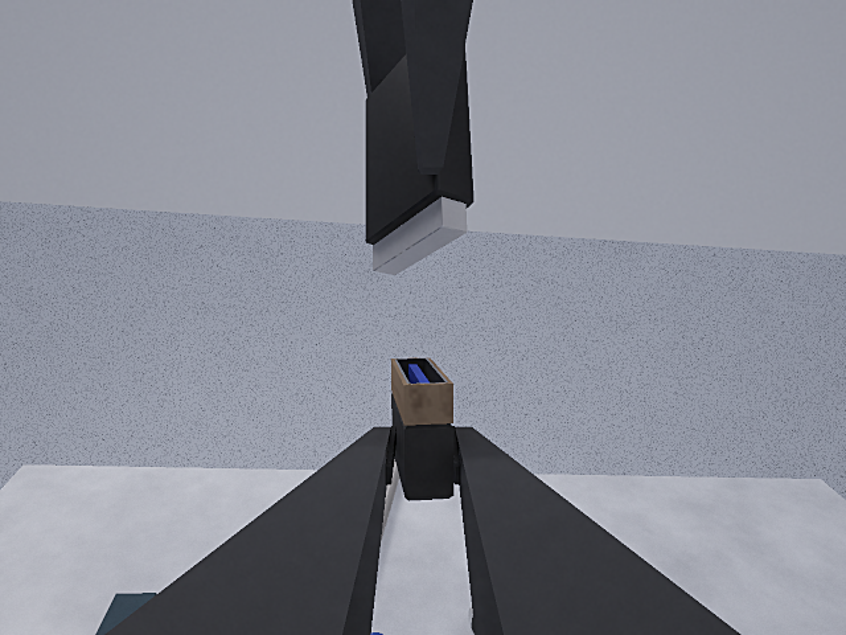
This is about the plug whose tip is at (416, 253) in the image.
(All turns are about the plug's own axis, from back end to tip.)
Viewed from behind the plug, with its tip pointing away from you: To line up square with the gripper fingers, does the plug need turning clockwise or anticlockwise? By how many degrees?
Clockwise, 18°
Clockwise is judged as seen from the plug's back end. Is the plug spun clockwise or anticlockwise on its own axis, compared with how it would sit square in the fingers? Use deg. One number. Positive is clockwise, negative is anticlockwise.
-18
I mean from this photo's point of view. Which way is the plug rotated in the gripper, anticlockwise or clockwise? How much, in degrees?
Clockwise, 18°
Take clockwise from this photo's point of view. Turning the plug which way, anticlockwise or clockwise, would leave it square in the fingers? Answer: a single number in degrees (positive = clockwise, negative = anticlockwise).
-18
